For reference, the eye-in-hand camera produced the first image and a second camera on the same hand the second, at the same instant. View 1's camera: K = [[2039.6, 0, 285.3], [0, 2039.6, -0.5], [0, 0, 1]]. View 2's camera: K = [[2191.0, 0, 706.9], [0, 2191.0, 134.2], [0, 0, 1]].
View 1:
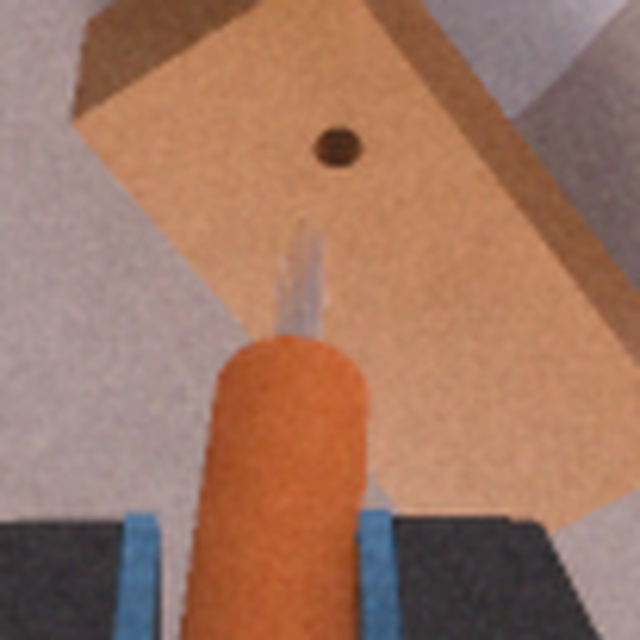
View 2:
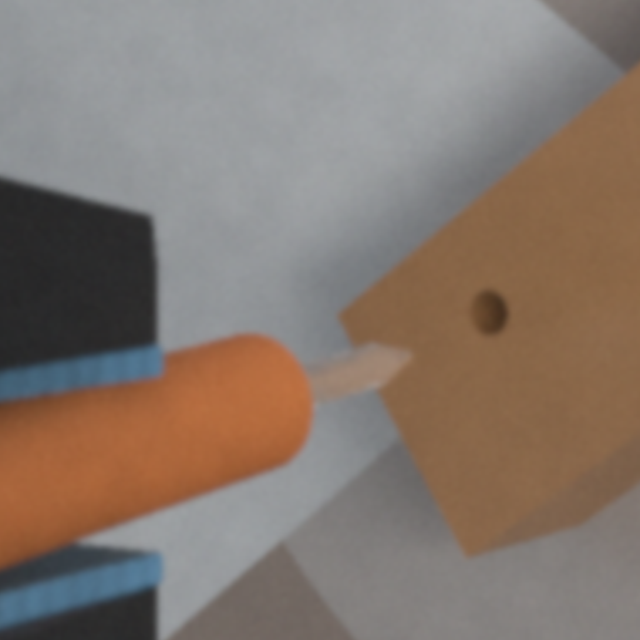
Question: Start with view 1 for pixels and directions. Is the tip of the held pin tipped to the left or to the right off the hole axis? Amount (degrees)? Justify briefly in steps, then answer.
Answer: Tip at [308, 212]
30 mm back along its center line: [275, 568]
If it were straight, that would be at [324, 537]
The difference has a component of 51.4 px to the left
At about 20.11 px/mm, that's 51.4 / 20.11 = 2.6 mm
Its tail end leans asin(2.6 / 30) = 5° that way, so its tip points to the right
=> right, 5°

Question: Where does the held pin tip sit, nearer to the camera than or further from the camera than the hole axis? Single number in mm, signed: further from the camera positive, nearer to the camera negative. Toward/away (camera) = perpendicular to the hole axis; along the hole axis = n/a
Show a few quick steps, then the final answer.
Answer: View 1: tip at [308, 212], hole at [338, 148]
View 2: tip at [409, 354], hole at [489, 312]
Let g be the gap along the axis, d the offset away from view 1's camera, and s the offset to the right in view 1
s ≈ -2.2 mm
In view 1 it looks 3.9 mm out along the axis: 0.51 g + 0.86 d + 0.01 s = 3.9
In view 2 it looks 5.7 mm out along the axis: 0.58 g - 0.81 d - 0.06 s = 5.7
Solving: g = 8.7 mm, d = -0.6 mm
=> -0.6

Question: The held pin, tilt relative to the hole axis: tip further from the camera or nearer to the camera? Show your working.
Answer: Tip at [308, 212]
30 mm back along its center line: [275, 568]
If it were straight, that would be at [324, 537]
The difference has a component of 29.8 px further from the camera
At about 15.63 px/mm, that's 29.8 / 15.63 = 1.9 mm
Its tail end leans asin(1.9 / 30) = 4° that way, so its tip points nearer to the camera
=> nearer

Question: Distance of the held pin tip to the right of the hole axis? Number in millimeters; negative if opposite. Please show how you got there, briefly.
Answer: Tip at [308, 212], hole at [338, 148]
Gap along the axis ≈ 8.7 mm
Pushed straight in, it lands at [305, 142]
Its miss has a component of 32.6 px to the left
Scale that way ≈ 15.03 px/mm
Offset = 32.6 / 15.03 = 2.2 mm
=> -2.2
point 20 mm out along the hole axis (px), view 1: [352, 323]
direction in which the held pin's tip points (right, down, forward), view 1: [0.07, -0.50, 0.86]
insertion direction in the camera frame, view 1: [-0.02, -0.44, 0.90]
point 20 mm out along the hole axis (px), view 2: [307, 335]
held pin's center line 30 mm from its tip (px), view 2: [115, 445]
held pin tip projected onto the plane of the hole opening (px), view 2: [483, 343]
